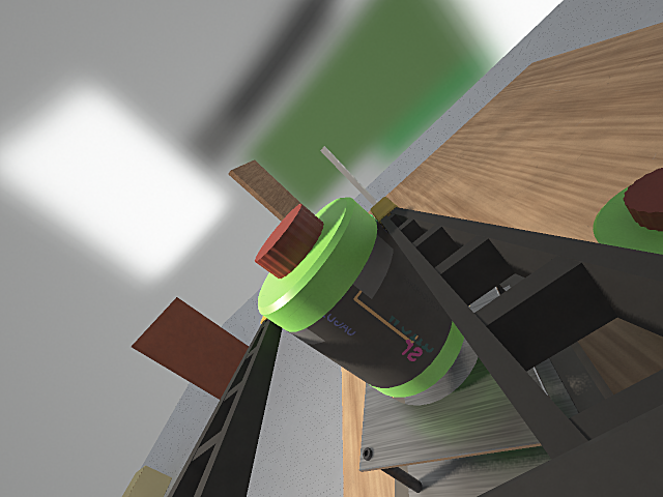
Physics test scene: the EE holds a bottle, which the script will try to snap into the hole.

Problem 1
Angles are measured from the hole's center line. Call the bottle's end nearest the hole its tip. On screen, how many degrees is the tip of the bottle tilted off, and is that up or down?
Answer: 2.8°, up

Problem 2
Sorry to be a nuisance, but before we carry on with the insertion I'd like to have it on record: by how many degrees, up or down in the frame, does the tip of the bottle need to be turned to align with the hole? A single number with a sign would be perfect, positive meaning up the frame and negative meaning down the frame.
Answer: -2.8°

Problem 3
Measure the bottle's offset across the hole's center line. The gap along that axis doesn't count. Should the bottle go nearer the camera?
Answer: No

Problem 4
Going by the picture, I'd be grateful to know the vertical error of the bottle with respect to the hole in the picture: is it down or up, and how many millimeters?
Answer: Down, 1 mm

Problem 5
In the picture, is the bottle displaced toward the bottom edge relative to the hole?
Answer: Yes

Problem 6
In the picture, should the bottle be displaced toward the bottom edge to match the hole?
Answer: No
